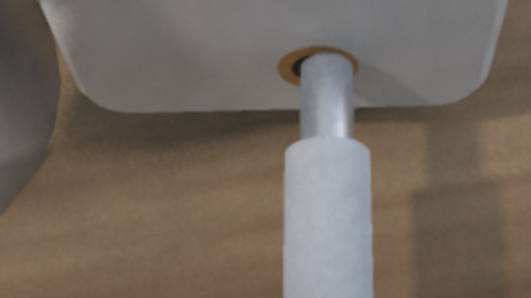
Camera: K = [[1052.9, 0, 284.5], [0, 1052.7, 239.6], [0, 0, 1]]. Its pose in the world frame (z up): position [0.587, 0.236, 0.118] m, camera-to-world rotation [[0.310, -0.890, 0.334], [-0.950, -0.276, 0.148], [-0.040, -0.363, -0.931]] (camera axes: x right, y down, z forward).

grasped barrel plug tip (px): [326, 61]
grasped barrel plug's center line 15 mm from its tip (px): [327, 191]
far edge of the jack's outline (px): [318, 81]
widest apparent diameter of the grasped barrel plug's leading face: 36 px
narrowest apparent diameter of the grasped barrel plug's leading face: 19 px
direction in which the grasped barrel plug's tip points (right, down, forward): [0.01, -0.93, 0.36]
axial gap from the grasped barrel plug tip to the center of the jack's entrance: 1 mm
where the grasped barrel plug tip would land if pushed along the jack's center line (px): [326, 52]

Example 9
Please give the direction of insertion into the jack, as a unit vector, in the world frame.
[0.95, 0.32, 0.00]

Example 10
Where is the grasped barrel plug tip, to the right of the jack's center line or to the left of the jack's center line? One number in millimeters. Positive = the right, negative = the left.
+1

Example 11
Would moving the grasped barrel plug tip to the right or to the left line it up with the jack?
left

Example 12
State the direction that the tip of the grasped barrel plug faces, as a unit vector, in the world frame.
[0.95, 0.30, 0.00]

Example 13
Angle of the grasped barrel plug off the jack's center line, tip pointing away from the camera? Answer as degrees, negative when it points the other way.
0

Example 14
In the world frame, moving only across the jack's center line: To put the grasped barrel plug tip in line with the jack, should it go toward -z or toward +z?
-z

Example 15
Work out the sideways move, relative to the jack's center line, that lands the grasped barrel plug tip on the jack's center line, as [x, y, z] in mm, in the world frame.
[-0.3, 0.9, -3.0]

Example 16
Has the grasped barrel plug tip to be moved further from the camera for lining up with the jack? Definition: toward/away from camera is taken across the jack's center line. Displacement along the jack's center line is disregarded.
yes
